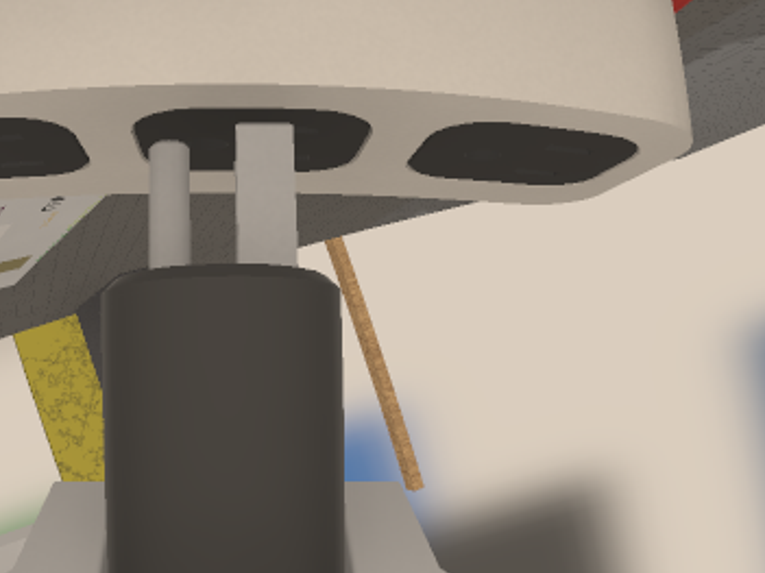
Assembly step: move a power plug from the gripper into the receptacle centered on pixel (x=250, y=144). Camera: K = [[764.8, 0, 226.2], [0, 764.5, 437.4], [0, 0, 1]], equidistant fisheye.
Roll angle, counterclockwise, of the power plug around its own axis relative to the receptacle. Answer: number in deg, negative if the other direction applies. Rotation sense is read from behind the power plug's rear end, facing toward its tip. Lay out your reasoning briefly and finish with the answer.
Across its tip, its midline runs from [149, 146] to [287, 143]
Matched to the receptacle, that would run from [149, 146] to [287, 143]
So it's rolled about 0°
Answer: 0
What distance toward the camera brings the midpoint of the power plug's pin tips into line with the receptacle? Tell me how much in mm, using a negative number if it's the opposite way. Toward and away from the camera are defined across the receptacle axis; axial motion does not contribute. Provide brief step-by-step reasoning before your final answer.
Tip at [218, 143], receptacle at [250, 144]
Gap along the axis ≈ 4.4 mm
Pushed straight in, it lands at [218, 110]
Its miss has a component of 34.3 px toward the camera
Scale that way ≈ 2.46 px/mm
Offset = 34.3 / 2.46 = 13.9 mm
Answer: -13.9
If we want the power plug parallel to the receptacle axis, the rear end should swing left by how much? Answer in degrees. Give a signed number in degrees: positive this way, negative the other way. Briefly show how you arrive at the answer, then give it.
Tip at [218, 143]
50 mm back along its center line: [226, 566]
If it were straight, that would be at [218, 562]
The difference has a component of 8.3 px right
At about 8.5 px/mm, that's 8.3 / 8.5 = 1.0 mm
Its rear end leans asin(1.0 / 50) = 1° that way, so its tip points left
Answer: 1
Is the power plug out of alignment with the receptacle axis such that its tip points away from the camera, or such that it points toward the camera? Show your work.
Tip at [218, 143]
50 mm back along its center line: [226, 566]
If it were straight, that would be at [218, 562]
The difference has a component of 4.0 px toward the camera
At about 2.0 px/mm, that's 4.0 / 2.0 = 2.0 mm
Its rear end leans asin(2.0 / 50) = 2° that way, so its tip points away from the camera
Answer: Away
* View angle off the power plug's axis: 70°
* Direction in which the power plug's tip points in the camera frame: [-0.02, -1.00, -0.03]
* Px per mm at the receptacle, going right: 7.3
